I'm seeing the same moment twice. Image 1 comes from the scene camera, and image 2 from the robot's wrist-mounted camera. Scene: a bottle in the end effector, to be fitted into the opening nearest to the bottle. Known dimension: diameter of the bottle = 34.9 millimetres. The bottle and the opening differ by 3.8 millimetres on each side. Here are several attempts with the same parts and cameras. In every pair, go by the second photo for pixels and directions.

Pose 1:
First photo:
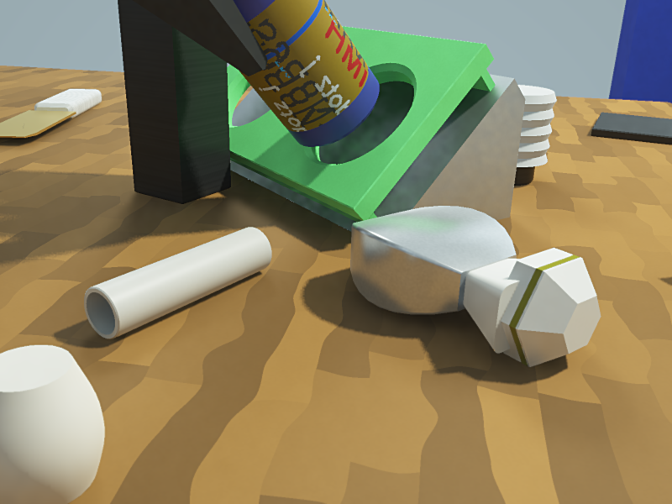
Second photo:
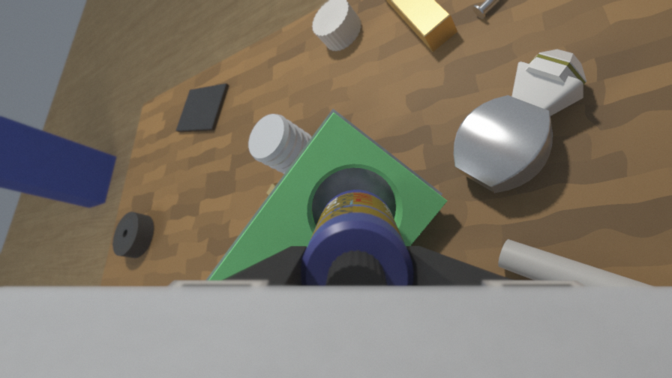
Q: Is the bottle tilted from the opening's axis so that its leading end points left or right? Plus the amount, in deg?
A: 3 degrees right

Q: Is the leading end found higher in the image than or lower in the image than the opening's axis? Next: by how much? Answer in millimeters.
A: 5.8 mm lower

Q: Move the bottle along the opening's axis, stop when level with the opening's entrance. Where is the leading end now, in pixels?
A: (356, 223)

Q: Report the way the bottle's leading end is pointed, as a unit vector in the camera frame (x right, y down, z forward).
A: [0.06, -0.15, 0.99]

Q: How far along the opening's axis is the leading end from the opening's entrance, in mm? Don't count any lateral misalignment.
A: 3.0 mm

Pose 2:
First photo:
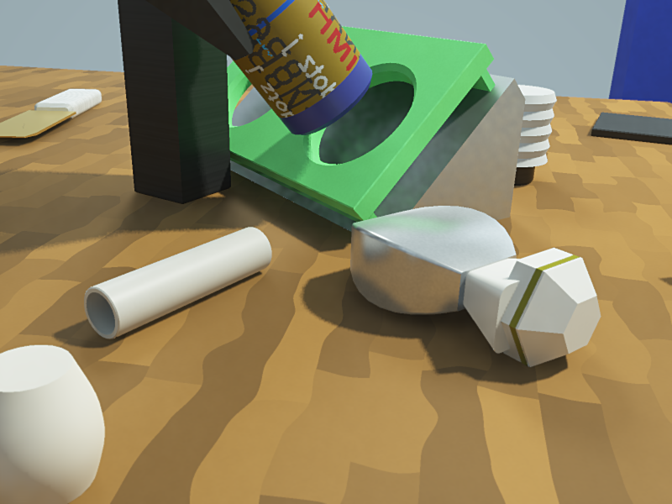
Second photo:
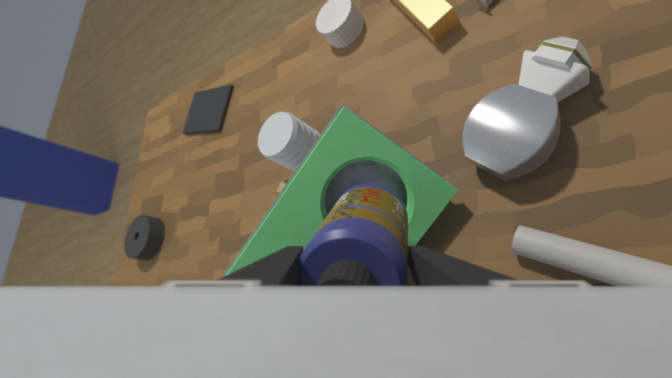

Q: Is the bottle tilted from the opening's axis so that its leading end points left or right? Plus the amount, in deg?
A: 12 degrees right

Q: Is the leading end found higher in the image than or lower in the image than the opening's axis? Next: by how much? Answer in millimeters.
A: 5.1 mm lower

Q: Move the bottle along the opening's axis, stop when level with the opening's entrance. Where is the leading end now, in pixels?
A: (369, 213)

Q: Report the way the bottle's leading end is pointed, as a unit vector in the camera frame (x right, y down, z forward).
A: [0.20, -0.25, 0.95]

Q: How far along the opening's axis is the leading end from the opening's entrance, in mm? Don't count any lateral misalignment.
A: 7.4 mm

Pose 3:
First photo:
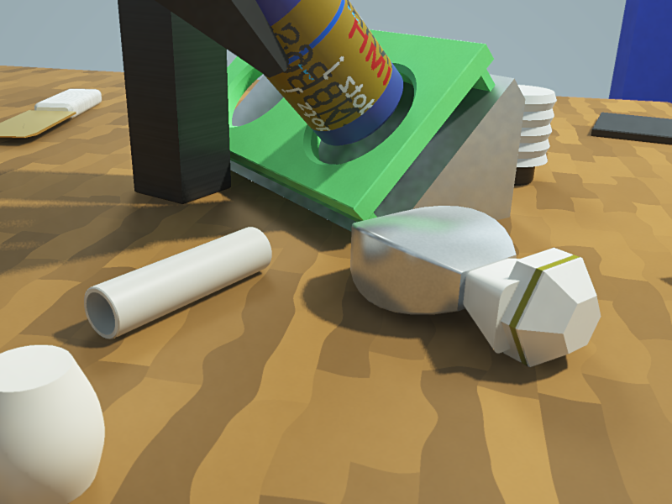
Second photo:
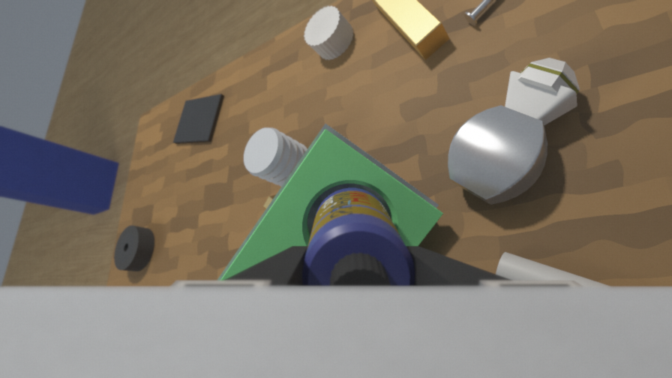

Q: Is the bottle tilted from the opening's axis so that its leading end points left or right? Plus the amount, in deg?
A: 0 degrees

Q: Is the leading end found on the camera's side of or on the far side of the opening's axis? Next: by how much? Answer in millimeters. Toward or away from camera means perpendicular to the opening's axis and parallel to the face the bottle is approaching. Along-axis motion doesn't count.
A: 2.4 mm to the camera's side

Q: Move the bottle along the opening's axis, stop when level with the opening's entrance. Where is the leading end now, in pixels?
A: (351, 222)

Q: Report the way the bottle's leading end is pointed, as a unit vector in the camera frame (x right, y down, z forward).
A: [0.01, -0.18, 0.98]

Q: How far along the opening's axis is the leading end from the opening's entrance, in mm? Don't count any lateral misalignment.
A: 0.9 mm
